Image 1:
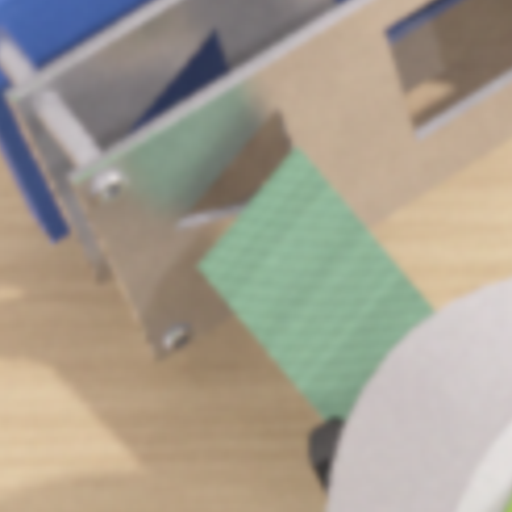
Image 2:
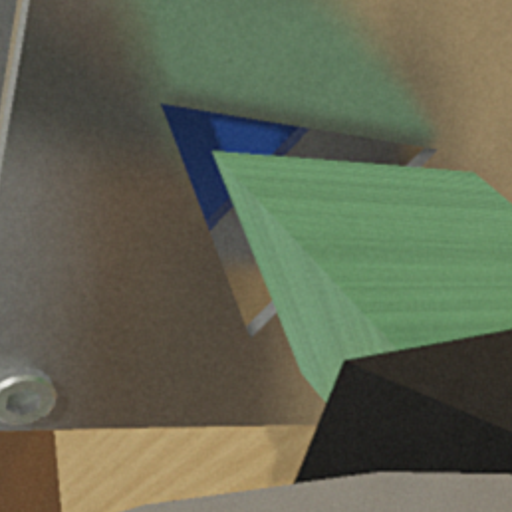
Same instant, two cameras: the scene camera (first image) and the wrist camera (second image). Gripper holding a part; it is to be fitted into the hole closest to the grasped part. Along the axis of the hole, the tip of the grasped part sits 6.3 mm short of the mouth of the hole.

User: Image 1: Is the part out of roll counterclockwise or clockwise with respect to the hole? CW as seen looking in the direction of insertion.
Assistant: Counterclockwise
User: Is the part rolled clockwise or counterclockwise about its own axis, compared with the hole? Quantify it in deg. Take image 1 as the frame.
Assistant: Counterclockwise, 2 deg
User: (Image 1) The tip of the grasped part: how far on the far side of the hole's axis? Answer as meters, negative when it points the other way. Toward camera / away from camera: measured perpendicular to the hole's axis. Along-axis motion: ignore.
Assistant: +0.0029
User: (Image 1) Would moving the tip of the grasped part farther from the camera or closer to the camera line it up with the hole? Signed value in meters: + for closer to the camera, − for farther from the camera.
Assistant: +0.0029
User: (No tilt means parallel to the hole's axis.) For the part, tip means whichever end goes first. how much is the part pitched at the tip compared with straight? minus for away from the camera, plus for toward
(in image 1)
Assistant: +5°
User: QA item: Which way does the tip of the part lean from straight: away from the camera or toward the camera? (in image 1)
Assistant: The tip leans 5° toward the camera.
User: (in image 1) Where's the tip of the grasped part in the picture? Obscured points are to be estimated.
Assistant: (274, 211)
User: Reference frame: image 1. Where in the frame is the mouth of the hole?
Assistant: (254, 178)
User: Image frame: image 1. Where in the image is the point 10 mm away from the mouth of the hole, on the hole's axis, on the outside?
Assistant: (283, 215)
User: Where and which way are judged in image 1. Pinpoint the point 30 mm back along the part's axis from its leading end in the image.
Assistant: (370, 326)
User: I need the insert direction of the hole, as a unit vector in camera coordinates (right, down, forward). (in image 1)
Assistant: [-0.60, -0.74, 0.31]
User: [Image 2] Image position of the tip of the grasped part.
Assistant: (335, 237)
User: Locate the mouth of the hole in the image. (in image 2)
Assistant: (289, 202)
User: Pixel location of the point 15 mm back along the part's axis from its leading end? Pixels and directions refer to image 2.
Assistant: (403, 306)
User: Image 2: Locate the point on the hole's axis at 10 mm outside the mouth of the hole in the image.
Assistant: (323, 248)
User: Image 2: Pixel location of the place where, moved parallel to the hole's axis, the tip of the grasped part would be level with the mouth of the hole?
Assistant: (314, 209)
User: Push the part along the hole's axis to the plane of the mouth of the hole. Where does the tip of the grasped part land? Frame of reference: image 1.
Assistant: (256, 188)
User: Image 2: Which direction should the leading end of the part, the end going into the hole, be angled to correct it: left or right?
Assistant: right
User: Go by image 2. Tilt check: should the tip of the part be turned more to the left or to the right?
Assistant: right
